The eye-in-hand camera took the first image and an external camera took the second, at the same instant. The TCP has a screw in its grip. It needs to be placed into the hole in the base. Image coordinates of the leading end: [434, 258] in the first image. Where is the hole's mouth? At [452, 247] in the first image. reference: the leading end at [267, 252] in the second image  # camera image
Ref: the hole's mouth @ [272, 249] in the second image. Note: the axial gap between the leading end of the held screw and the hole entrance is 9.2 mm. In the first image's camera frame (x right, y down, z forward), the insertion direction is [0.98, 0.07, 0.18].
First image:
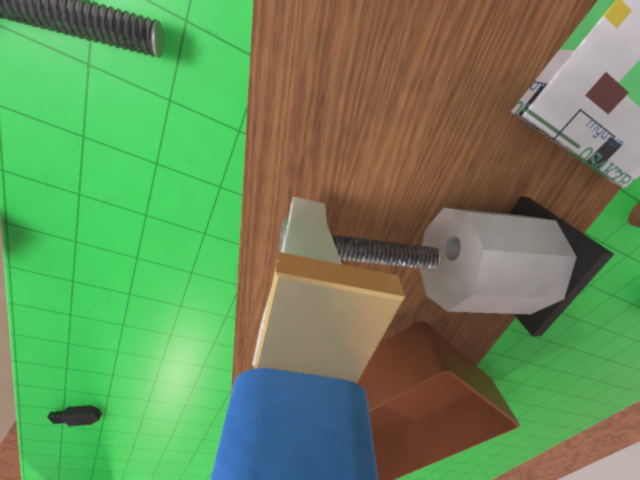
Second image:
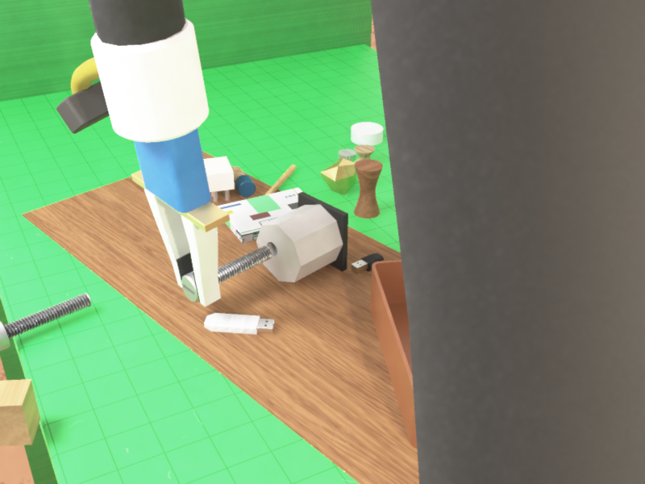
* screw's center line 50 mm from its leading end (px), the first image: [339, 247]
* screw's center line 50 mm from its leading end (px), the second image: [218, 275]
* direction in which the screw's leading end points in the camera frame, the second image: [0.74, -0.36, 0.57]
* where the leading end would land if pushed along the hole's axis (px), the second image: [276, 247]
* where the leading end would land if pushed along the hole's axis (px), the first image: [451, 260]
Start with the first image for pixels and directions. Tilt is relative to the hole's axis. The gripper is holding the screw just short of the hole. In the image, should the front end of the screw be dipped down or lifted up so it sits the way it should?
up
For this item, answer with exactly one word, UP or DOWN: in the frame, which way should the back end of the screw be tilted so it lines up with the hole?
DOWN
